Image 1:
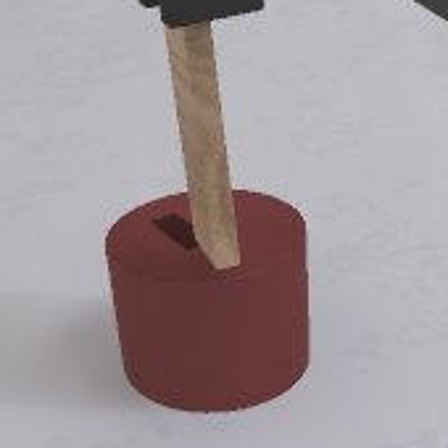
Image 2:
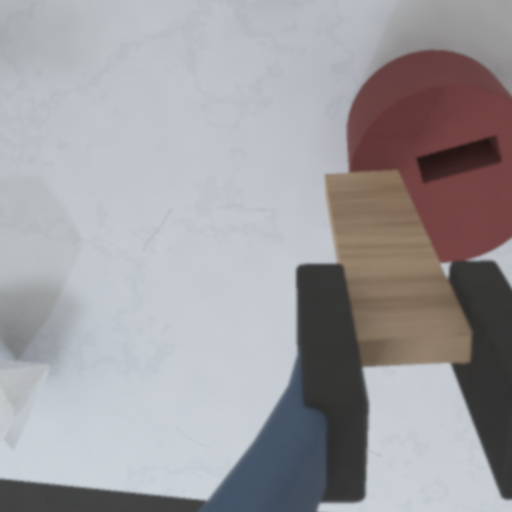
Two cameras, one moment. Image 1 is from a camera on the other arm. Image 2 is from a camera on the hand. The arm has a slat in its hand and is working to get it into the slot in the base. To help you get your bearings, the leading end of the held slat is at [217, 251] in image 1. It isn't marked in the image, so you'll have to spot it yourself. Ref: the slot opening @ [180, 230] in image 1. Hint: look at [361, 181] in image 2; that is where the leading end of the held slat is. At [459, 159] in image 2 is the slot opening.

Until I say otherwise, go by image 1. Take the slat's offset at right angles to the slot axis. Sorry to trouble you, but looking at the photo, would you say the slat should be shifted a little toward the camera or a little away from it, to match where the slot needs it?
away

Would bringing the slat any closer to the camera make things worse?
Yes
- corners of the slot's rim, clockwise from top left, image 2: [416, 157], [496, 135], [502, 162], [423, 183]
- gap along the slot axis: 5.5 mm
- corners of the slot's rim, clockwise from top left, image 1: [148, 220], [173, 212], [214, 240], [187, 249]
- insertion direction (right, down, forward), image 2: [0.07, -0.42, 0.91]
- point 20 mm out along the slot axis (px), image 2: [474, 193]

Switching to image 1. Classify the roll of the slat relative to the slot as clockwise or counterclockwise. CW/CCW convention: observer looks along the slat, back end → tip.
clockwise

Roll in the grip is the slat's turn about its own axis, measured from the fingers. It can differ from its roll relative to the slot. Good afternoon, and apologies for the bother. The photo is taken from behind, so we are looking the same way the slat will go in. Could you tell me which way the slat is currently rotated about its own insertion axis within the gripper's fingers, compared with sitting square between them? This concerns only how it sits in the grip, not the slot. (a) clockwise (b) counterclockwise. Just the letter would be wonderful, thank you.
b
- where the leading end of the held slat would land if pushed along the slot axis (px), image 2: [360, 172]
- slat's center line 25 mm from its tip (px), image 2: [374, 225]
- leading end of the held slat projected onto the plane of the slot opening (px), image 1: [219, 273]
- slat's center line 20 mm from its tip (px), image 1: [205, 165]

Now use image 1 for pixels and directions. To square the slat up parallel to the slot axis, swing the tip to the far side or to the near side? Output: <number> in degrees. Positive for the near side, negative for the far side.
-4

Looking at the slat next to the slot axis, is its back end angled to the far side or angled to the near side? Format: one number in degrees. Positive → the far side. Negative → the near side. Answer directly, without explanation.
4

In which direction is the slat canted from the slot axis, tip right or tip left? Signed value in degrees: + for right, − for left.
2

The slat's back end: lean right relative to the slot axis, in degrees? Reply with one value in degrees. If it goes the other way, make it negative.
-2
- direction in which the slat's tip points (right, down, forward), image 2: [0.00, -0.39, 0.92]

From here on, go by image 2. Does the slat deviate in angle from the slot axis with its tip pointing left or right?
left

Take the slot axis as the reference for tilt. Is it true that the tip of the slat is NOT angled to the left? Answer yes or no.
no
